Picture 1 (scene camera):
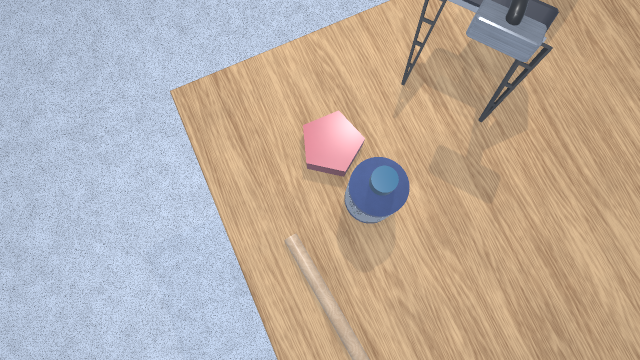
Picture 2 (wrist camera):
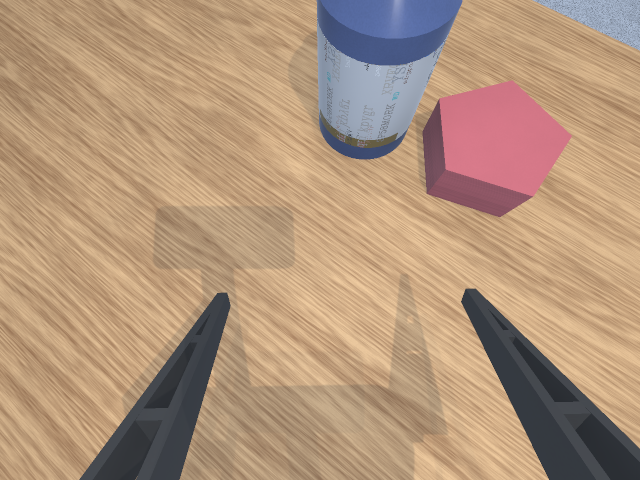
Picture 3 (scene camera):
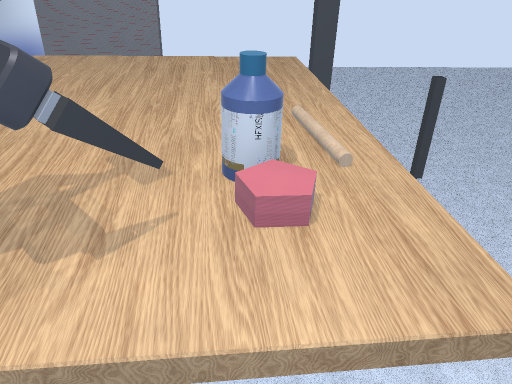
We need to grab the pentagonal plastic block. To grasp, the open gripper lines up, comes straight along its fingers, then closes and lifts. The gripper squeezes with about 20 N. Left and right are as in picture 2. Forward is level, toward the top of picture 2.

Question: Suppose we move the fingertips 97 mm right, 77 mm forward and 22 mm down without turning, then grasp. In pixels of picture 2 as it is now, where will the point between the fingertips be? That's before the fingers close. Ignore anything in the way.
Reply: (509, 164)

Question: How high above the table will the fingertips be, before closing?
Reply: 40 mm

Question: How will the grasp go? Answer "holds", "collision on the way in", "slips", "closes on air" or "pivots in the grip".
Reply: closes on air

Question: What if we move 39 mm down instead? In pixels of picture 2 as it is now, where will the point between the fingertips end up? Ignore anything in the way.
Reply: (340, 303)

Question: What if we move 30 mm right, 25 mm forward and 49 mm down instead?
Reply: (387, 263)

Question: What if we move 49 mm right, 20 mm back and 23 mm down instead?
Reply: (444, 343)

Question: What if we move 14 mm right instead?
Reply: (379, 297)

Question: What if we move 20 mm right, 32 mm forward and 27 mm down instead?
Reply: (376, 242)

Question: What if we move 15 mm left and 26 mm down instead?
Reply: (312, 302)

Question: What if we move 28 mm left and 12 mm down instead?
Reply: (283, 299)
